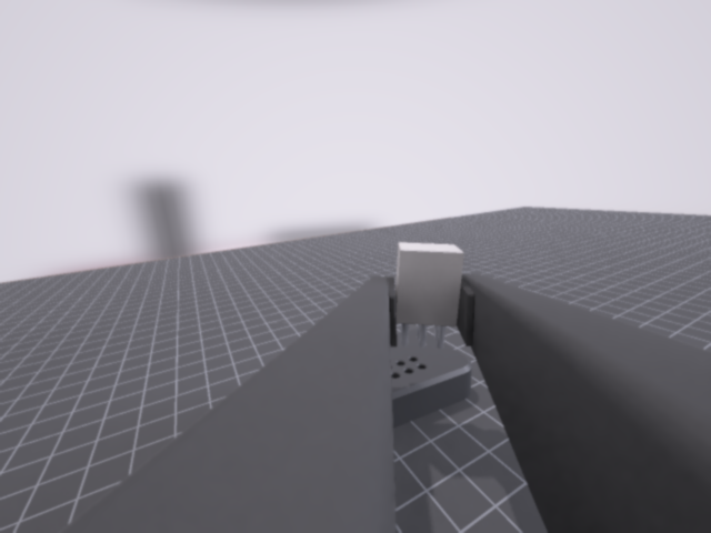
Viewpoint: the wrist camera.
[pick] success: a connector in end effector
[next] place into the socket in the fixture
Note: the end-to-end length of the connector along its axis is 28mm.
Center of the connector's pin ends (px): [421, 341]
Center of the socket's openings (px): [404, 366]
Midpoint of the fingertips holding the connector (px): [423, 298]
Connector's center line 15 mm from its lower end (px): [425, 293]
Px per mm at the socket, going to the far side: 1.7
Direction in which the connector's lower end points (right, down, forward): [-0.03, 0.97, 0.24]
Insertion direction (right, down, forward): [0.06, 0.96, 0.27]
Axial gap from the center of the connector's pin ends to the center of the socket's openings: 14 mm
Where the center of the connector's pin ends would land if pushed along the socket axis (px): [421, 381]
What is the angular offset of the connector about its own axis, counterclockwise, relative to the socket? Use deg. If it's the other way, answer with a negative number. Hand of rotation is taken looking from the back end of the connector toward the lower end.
-29
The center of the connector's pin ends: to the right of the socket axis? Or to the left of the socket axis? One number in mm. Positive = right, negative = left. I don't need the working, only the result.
5
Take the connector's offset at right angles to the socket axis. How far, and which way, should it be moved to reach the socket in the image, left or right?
5 mm left
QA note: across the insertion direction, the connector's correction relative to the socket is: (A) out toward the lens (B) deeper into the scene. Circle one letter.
B
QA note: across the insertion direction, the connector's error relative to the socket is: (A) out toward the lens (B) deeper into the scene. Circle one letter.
A
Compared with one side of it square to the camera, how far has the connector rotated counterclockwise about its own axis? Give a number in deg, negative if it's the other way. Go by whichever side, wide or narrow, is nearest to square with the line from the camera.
8
